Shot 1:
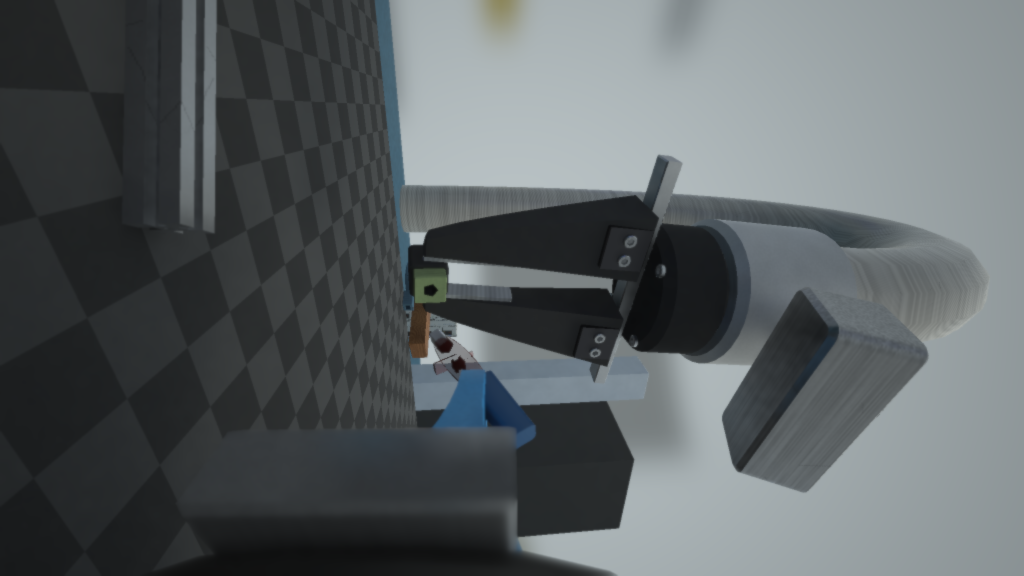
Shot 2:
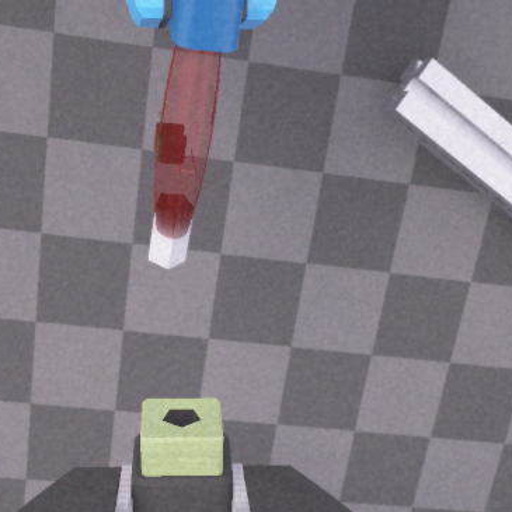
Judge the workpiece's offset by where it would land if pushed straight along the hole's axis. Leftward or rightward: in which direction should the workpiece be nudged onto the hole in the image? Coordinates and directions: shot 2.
Rightward
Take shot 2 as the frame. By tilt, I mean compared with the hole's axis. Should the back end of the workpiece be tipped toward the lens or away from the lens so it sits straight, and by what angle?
Away from the lens, 19°
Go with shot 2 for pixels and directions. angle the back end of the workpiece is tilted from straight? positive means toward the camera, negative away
+19°
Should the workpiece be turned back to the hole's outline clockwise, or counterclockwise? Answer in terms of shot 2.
clockwise
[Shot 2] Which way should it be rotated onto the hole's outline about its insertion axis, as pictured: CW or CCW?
CW
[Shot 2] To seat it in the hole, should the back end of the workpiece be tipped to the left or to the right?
left
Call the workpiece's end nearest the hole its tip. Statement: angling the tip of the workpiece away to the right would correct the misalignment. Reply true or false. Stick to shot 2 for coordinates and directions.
true
